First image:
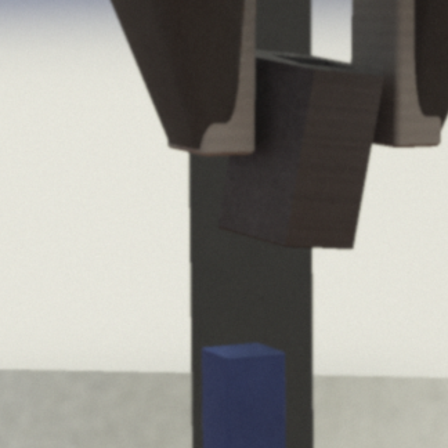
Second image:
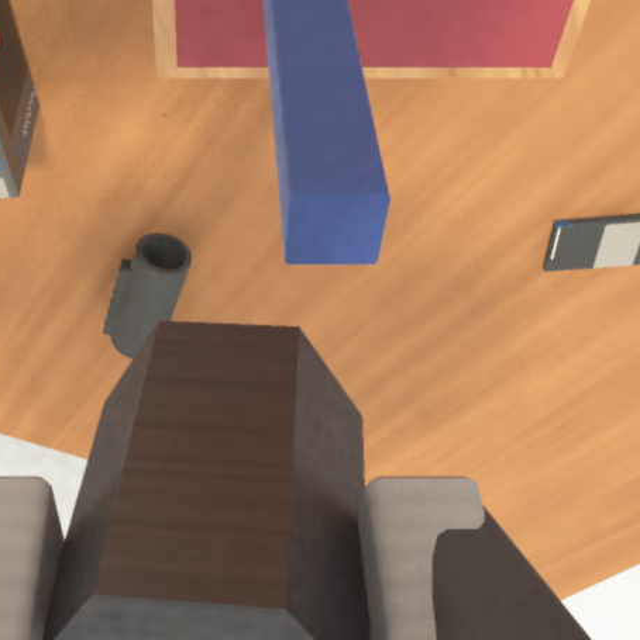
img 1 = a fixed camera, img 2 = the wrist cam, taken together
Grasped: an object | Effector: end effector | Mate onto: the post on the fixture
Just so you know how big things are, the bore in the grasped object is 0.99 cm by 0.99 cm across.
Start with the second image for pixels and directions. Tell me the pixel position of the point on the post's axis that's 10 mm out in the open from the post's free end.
(346, 306)
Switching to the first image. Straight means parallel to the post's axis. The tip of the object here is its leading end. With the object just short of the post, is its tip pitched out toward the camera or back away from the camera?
Back away from the camera
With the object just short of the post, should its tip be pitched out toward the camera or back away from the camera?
Out toward the camera
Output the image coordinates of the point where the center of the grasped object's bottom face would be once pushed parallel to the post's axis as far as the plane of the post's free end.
(286, 338)
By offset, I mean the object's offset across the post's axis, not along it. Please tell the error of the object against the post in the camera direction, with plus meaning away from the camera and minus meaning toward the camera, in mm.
+10.3 mm
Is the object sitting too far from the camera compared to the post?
Yes
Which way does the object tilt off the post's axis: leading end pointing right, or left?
left
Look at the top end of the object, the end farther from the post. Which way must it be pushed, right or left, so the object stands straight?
Left
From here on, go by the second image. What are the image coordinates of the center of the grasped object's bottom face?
(231, 406)
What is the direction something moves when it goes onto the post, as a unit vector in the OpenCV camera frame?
[0.00, -0.74, 0.68]
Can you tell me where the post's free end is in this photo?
(335, 230)
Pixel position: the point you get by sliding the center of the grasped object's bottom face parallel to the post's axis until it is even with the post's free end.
(228, 275)
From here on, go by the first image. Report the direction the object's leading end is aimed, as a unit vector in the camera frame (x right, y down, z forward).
[-0.14, 0.97, 0.20]
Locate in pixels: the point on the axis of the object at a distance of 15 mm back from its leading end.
(301, 135)
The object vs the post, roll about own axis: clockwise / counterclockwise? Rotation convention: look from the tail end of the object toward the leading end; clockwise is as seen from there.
counterclockwise
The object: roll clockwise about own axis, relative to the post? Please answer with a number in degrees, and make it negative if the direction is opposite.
-3
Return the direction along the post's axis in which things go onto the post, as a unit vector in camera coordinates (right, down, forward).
[0.02, 1.00, 0.10]
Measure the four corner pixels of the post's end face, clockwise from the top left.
(200, 347), (257, 342), (286, 353), (227, 358)
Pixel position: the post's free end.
(243, 350)
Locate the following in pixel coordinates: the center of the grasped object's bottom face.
(285, 231)
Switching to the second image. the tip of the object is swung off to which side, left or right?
right
